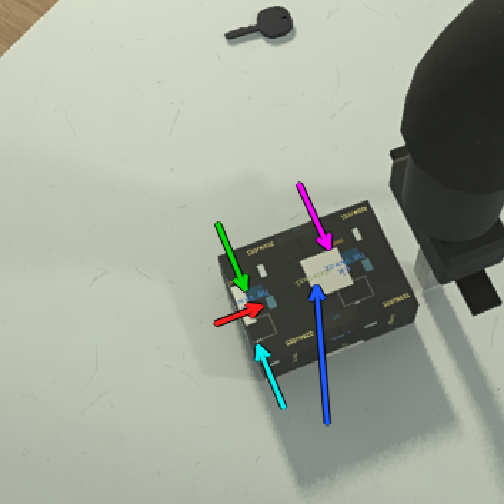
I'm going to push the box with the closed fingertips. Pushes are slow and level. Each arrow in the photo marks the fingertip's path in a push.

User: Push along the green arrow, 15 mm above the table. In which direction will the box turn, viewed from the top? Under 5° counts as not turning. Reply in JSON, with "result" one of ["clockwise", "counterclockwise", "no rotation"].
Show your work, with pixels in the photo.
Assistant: The push goes from [217, 224] to [244, 288].
In the photo, it goes mostly down.
The center of mass is at [317, 289].
The push's line passes left of the center of mass.
Pushing down, left of the center of mass, turns it counterclockwise.
Answer: {"result": "counterclockwise"}
